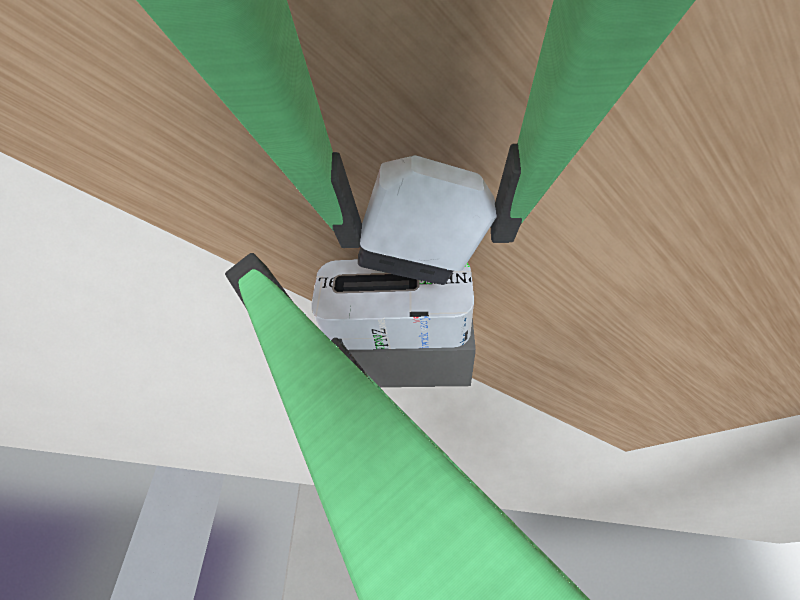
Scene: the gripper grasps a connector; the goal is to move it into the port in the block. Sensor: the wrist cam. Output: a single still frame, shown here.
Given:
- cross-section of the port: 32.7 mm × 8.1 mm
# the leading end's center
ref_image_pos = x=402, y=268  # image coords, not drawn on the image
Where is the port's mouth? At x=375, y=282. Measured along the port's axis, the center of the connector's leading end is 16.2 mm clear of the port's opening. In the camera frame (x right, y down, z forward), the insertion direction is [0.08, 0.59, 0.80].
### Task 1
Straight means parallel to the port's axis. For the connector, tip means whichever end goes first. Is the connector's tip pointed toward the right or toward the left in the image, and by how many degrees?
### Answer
Toward the left, 21.8°

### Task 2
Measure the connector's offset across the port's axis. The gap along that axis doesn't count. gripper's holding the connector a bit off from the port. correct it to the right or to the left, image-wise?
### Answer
to the left

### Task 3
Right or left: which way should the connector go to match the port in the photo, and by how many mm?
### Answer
Left, 10.6 mm

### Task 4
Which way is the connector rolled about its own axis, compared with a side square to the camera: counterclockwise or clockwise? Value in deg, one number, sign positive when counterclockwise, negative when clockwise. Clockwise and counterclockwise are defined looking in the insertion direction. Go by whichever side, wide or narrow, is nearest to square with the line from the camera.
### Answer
17.8

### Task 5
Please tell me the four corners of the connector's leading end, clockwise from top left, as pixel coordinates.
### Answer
x=358, y=250, x=445, y=270, x=446, y=286, x=356, y=266

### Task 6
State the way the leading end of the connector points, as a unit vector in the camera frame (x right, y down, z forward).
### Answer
[-0.30, 0.59, 0.75]

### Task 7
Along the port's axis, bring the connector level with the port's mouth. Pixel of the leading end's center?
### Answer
x=405, y=296

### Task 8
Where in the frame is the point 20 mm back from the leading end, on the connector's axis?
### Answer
x=422, y=227

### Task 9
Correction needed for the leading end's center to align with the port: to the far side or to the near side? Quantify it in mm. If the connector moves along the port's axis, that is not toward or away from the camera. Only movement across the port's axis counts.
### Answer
8.9 mm to the far side

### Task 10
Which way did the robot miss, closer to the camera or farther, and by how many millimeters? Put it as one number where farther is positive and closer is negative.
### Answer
-8.9 mm

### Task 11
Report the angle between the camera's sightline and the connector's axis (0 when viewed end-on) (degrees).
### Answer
45.3

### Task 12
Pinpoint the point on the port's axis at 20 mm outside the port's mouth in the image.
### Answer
x=369, y=247
